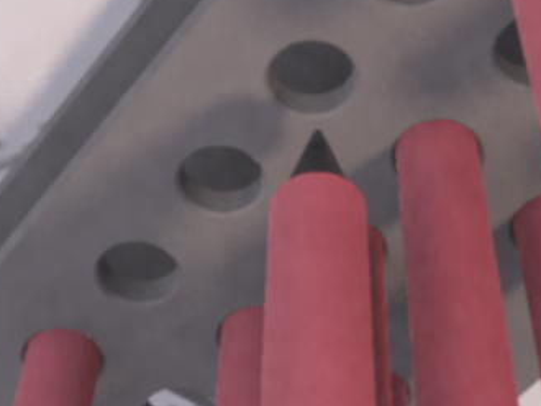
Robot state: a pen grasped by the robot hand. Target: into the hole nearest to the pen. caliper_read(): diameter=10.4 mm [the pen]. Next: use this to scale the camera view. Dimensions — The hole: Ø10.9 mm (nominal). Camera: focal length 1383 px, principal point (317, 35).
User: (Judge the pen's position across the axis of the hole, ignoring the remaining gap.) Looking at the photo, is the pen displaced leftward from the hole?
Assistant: No
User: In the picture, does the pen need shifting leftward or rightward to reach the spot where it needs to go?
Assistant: It needs shifting leftward.
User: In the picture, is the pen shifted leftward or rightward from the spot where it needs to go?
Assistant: It's shifted rightward.
